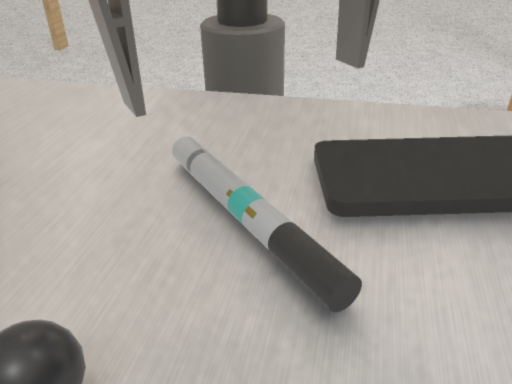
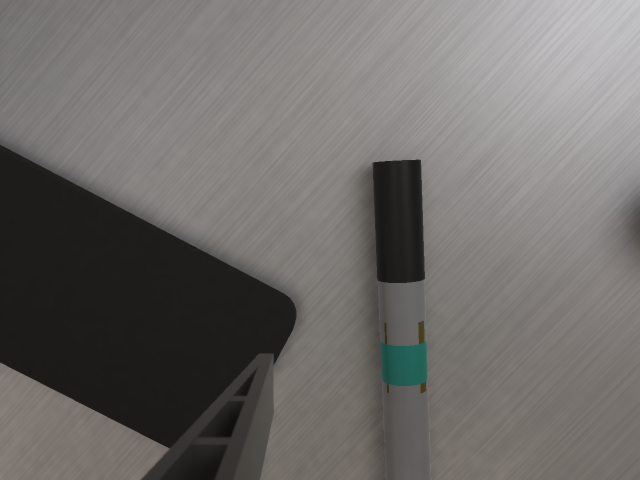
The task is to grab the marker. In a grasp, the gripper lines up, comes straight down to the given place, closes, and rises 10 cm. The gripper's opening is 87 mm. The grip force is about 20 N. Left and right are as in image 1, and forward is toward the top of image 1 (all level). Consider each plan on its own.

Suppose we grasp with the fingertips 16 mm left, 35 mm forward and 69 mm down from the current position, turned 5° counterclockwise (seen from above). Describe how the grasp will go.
It's held firmly, and lifts cleanly.

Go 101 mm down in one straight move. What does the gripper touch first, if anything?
The phone

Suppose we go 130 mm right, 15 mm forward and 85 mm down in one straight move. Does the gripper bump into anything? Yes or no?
Yes

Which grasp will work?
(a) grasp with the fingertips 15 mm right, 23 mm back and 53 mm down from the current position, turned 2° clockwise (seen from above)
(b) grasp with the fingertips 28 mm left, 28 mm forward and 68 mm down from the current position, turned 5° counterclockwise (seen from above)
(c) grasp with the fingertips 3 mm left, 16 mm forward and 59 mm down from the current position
(b)

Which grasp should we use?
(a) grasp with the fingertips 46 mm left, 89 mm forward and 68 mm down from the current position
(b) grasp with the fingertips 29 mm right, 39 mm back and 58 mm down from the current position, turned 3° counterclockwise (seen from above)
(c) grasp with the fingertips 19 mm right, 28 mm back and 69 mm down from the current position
(c)

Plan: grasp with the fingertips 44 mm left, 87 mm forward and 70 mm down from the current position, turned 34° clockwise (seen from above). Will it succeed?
No.

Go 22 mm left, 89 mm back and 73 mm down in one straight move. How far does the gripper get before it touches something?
About 77 mm

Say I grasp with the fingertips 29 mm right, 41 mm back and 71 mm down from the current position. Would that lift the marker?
Yes.

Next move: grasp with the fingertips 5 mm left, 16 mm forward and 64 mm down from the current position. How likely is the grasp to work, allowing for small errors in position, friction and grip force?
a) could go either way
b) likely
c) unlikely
a

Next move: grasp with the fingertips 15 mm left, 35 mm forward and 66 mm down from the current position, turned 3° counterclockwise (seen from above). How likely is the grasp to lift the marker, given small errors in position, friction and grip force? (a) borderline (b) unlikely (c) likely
c
